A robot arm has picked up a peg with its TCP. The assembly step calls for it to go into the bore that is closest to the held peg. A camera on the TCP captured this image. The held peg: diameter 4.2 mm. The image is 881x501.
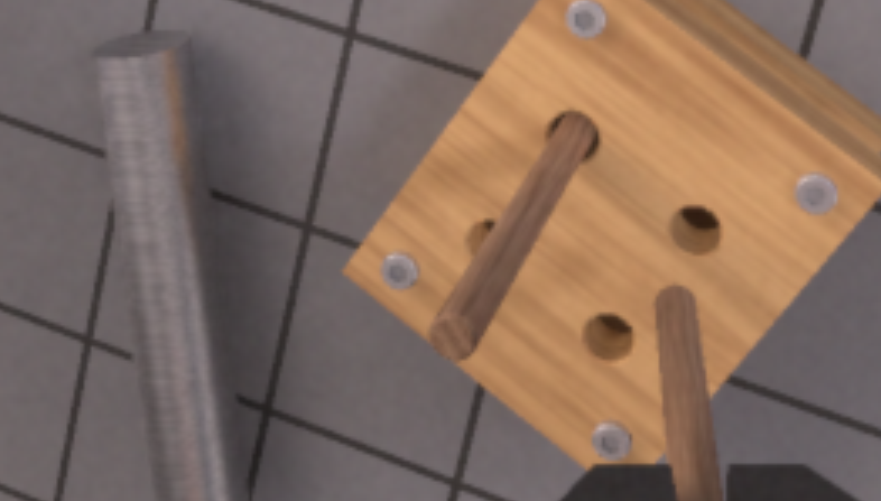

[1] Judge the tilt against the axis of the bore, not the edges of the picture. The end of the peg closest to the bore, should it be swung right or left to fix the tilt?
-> It should be swung right.

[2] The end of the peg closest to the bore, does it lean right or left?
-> It leans left.
